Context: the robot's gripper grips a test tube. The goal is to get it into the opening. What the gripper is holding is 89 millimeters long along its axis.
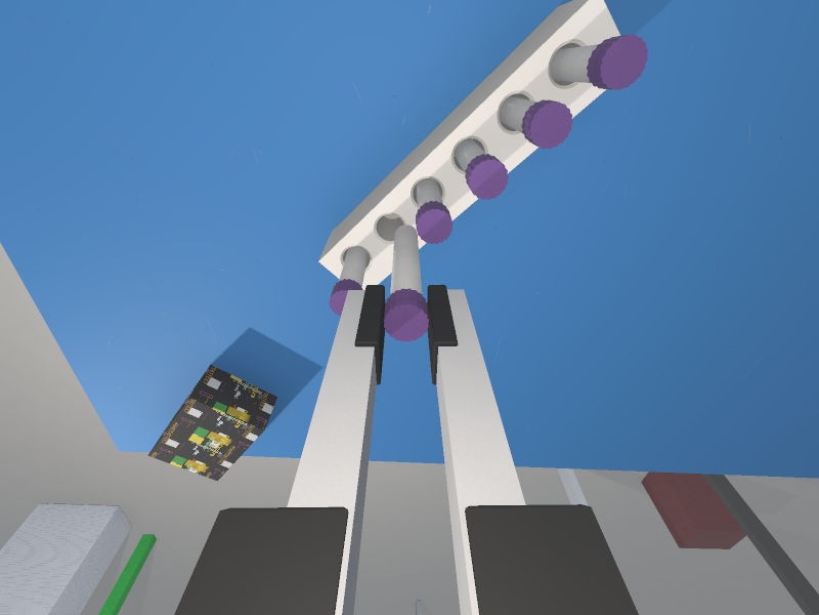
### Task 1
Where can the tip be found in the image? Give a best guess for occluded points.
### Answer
(406, 235)

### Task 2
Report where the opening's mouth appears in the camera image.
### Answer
(390, 228)

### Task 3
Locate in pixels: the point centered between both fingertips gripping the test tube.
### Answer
(406, 303)

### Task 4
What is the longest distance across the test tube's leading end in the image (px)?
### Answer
20

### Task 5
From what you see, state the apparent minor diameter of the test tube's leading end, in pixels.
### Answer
19

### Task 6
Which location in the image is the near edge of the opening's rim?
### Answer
(390, 214)

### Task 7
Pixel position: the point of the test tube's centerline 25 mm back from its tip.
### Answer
(406, 252)

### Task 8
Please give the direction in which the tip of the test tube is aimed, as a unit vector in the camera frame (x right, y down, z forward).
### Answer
[-0.01, -0.52, 0.85]

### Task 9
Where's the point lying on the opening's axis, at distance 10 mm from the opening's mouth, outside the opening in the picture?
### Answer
(389, 235)

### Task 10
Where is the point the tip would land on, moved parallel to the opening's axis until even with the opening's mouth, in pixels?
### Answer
(406, 230)

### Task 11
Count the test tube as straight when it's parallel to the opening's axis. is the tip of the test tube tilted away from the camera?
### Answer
yes

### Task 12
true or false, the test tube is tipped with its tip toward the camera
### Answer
false

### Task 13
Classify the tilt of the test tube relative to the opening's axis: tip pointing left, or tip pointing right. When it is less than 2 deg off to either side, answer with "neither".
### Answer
neither

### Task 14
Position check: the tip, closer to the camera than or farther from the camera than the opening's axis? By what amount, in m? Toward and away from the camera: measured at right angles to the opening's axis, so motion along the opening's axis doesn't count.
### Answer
0.0007 m farther

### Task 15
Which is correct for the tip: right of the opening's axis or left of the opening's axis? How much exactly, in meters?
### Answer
0.0091 m right

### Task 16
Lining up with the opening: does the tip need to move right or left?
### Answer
left
